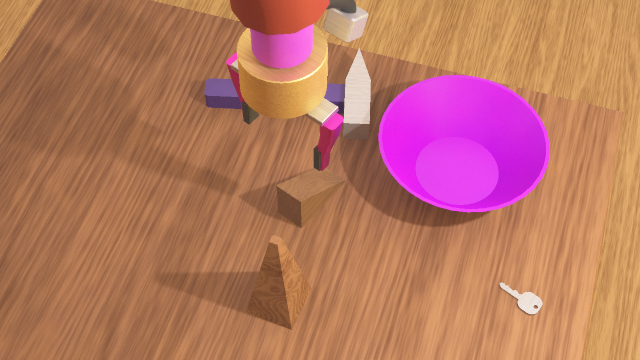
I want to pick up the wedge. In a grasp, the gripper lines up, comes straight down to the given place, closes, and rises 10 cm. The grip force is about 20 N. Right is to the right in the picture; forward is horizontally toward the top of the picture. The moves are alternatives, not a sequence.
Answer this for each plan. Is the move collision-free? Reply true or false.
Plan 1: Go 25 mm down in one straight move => true
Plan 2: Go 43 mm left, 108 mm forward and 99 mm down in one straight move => false
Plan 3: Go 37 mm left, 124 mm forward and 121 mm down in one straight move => false
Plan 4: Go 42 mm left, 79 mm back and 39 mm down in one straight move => false
